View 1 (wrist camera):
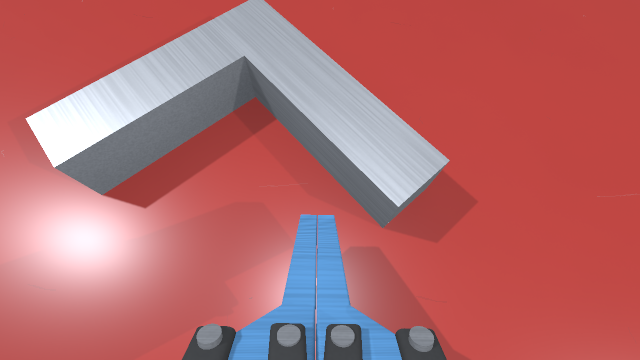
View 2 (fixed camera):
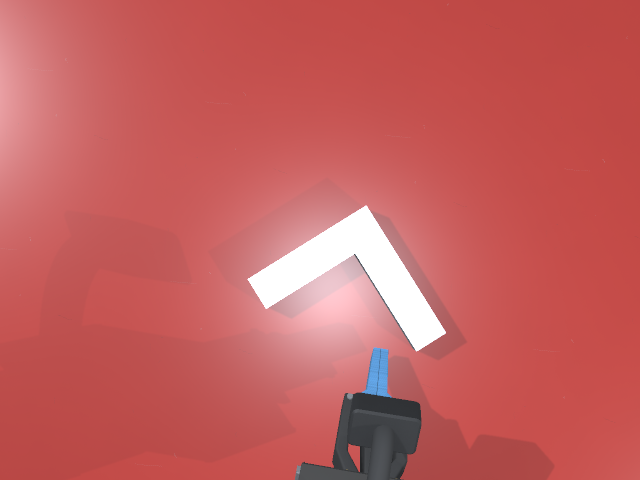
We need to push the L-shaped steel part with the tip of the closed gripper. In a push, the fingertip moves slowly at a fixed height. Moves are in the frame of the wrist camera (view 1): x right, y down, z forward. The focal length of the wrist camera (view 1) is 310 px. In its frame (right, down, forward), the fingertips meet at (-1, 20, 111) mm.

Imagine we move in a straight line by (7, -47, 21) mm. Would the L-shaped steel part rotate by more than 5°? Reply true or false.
true

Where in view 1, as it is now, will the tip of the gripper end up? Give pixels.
(334, 115)

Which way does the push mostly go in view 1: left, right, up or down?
up

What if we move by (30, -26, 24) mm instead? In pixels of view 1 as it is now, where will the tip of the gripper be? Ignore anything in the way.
(385, 167)
